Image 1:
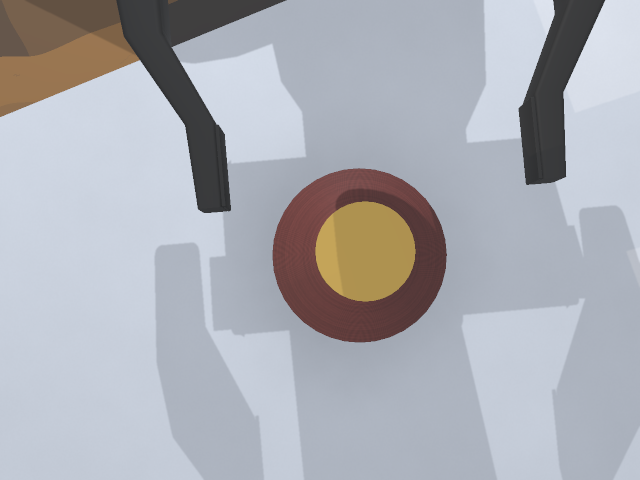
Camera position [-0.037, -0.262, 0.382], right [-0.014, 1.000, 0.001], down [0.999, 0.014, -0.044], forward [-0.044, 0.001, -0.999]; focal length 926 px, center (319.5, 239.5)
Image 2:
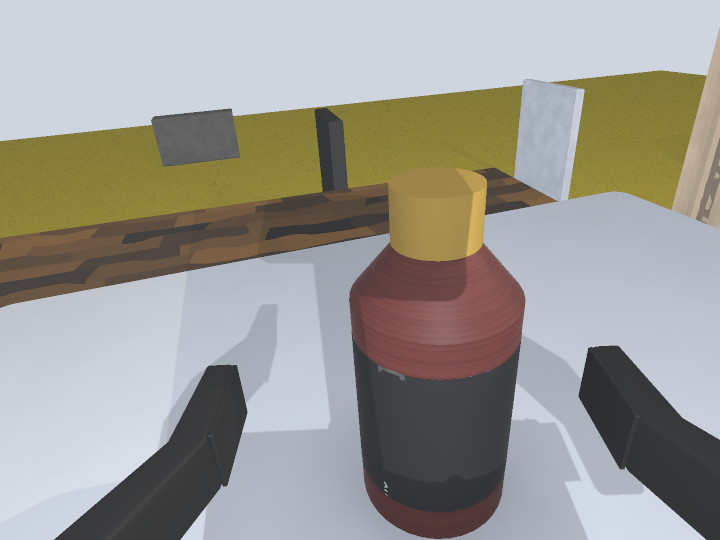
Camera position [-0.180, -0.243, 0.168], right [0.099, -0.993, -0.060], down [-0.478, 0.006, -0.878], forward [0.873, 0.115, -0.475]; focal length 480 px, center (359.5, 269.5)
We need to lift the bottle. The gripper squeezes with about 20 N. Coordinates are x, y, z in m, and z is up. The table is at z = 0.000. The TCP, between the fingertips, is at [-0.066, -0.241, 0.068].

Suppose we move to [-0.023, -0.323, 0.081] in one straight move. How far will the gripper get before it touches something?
About 0.039 m

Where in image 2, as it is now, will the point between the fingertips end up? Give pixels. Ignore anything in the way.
[646, 271]

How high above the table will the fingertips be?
0.081 m

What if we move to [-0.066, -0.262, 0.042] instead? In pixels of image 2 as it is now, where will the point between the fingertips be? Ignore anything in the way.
[474, 441]

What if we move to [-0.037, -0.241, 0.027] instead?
[412, 409]

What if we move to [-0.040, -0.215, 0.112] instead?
[326, 213]

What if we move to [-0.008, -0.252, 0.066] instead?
[438, 288]
